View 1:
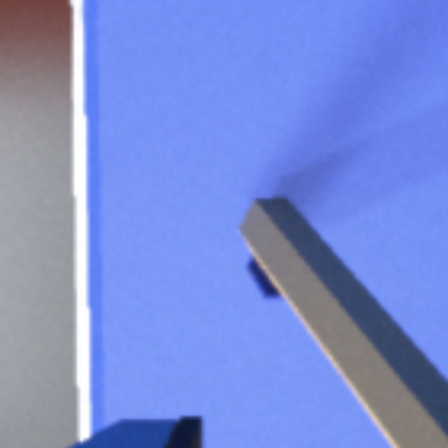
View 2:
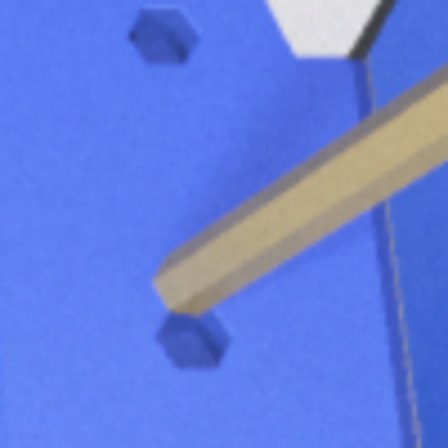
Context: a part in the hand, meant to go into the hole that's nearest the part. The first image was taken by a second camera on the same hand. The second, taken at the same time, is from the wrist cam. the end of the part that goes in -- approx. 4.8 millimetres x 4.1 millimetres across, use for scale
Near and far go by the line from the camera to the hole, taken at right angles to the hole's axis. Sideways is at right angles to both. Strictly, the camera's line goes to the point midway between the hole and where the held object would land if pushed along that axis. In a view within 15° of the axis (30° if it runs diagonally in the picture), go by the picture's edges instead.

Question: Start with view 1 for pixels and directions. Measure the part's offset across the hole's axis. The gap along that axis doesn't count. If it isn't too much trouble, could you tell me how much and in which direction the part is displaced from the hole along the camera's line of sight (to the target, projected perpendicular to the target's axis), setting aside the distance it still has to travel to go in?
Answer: 2.8 mm toward the camera
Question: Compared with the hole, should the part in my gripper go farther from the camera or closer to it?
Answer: It should go farther from the camera.
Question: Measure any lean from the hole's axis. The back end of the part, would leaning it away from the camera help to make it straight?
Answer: Yes
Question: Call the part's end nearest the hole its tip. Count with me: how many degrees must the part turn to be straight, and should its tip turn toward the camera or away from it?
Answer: 8 degrees, toward the camera.
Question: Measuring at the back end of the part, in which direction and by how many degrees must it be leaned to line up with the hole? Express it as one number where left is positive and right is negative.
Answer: +19°
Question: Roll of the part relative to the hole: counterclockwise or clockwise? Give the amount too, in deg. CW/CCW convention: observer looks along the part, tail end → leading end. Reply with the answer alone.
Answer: 2 degrees clockwise
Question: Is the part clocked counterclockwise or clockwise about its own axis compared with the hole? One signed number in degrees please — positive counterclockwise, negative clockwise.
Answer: -2
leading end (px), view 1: (268, 224)
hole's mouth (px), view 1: (283, 265)
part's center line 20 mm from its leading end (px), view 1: (340, 314)
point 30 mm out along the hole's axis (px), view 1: (222, 441)
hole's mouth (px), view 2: (195, 336)
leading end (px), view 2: (179, 287)
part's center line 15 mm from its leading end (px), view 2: (298, 209)
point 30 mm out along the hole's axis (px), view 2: (289, 167)
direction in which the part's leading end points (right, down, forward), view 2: [-0.34, 0.34, 0.88]
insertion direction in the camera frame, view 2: [0.00, 0.35, 0.94]
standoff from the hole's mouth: 0.9 mm
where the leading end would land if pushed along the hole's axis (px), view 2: (177, 291)
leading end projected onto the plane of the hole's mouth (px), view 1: (270, 221)
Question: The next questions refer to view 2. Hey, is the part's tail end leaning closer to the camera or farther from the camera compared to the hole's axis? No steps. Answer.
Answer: farther
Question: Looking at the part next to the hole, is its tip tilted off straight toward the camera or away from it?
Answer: Its tip is tilted off toward the camera.
